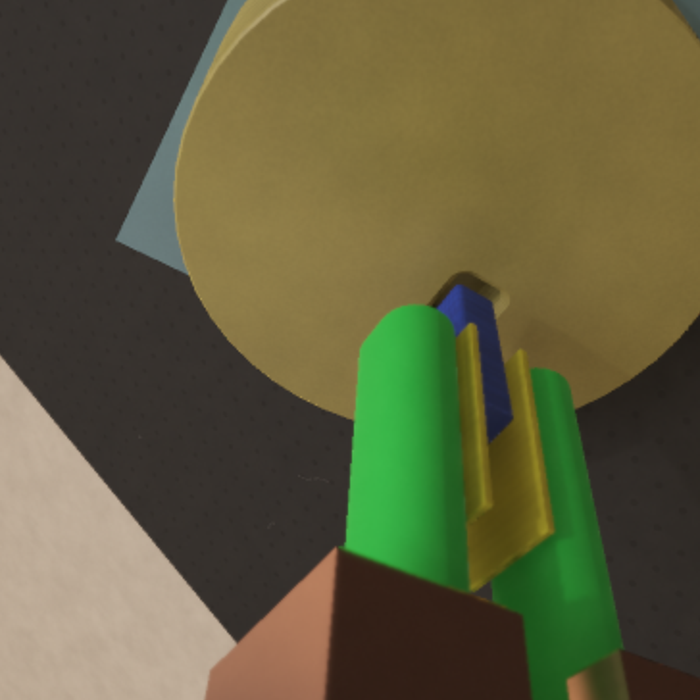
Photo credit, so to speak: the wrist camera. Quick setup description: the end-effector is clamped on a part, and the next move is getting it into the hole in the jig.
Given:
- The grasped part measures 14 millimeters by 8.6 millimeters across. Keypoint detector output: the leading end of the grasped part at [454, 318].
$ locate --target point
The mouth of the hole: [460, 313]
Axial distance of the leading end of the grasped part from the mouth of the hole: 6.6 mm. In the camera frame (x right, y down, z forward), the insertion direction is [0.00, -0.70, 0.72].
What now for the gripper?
Swing the part's rear end 4 degrees away from the camera, pivoting on its tip. Move the part 0.001 m right and 0.004 m away from the camera. Then push it straight in.
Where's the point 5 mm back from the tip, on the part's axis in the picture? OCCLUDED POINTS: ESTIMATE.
[456, 334]
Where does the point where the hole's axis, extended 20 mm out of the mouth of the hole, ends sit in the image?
[465, 383]
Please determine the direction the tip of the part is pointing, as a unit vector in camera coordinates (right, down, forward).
[-0.02, -0.64, 0.77]
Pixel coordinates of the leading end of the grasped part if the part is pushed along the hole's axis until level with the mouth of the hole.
[453, 297]
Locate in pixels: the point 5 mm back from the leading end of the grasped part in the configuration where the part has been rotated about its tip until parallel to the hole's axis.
[455, 335]
